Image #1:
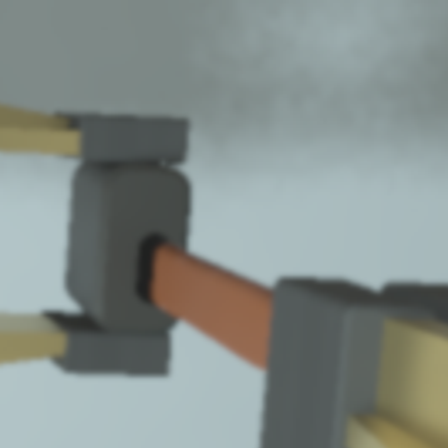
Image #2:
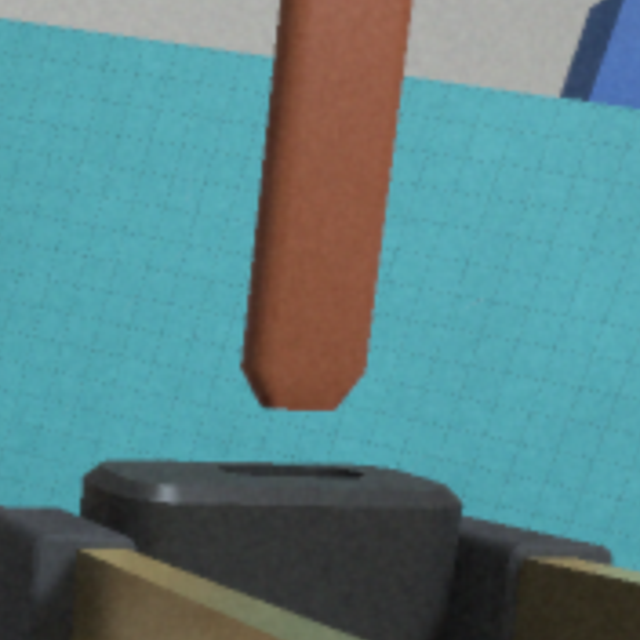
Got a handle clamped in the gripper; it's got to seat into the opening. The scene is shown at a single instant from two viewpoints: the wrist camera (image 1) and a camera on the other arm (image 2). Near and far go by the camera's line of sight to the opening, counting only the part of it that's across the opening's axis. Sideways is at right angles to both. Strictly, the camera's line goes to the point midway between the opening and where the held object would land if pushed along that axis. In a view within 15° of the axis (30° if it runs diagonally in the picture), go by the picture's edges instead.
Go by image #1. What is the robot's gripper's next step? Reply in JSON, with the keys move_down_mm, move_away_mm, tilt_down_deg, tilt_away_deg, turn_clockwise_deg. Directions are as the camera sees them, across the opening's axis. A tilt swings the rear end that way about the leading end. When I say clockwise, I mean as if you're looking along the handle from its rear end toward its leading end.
{"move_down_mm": 0.0, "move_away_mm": 0.0, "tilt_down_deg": 0, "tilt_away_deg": 0, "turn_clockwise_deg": 0}
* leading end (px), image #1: (161, 273)
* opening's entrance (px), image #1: (153, 268)
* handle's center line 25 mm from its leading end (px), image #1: (197, 292)
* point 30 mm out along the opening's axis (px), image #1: (194, 290)
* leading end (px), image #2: (298, 408)
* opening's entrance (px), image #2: (290, 471)
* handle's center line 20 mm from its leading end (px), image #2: (321, 212)
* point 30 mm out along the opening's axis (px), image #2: (325, 178)
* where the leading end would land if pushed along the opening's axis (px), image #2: (290, 471)
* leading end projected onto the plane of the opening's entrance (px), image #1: (153, 268)
